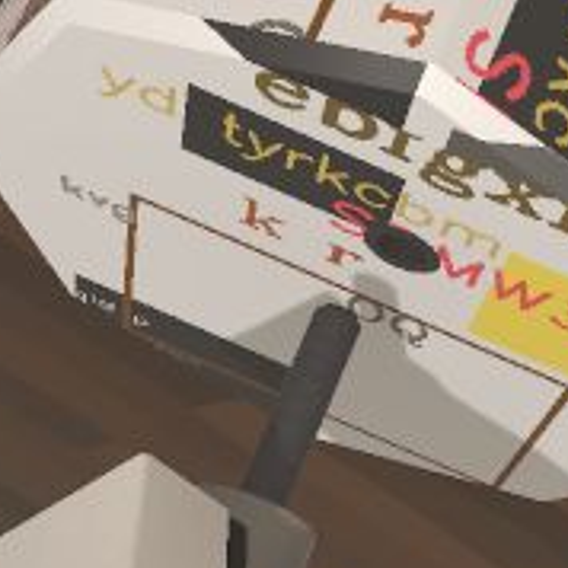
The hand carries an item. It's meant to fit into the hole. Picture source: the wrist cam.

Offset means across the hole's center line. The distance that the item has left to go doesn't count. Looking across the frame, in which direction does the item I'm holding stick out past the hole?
To the left.

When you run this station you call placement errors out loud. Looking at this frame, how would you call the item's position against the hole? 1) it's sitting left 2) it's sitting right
1

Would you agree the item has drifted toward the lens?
No
